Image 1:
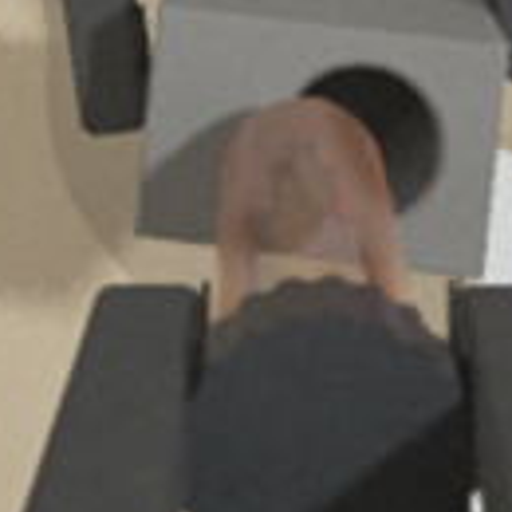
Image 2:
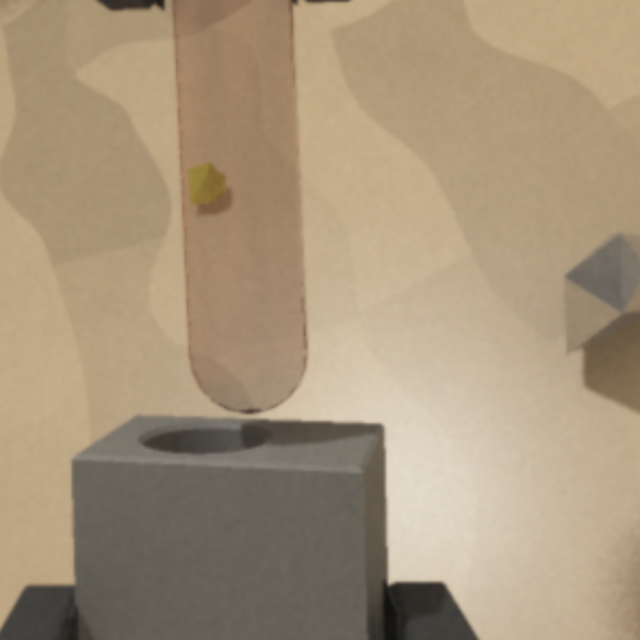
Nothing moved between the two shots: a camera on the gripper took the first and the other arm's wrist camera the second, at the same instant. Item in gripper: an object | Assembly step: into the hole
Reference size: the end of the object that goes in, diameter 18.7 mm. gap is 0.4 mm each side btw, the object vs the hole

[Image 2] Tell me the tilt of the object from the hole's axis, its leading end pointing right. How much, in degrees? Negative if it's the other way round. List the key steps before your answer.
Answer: Leading end at [250, 411]
50 mm back along its center line: [236, 91]
If it were straight, that would be at [242, 90]
The difference has a component of 6.3 px left
At about 6.44 px/mm, that's 6.3 / 6.44 = 1.0 mm
Its tail end leans asin(1.0 / 50) = 1° that way, so its leading end points right
So: 1
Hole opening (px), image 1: [360, 146]
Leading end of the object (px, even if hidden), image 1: [301, 158]
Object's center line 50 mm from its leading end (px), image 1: [313, 300]
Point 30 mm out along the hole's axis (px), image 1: [369, 220]
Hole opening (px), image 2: [205, 437]
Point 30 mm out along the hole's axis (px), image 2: [200, 246]
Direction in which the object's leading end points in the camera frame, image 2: [0.05, 1.00, 0.02]
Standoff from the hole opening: 4.0 mm
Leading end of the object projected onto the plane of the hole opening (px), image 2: [251, 436]
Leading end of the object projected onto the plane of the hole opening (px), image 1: [300, 150]
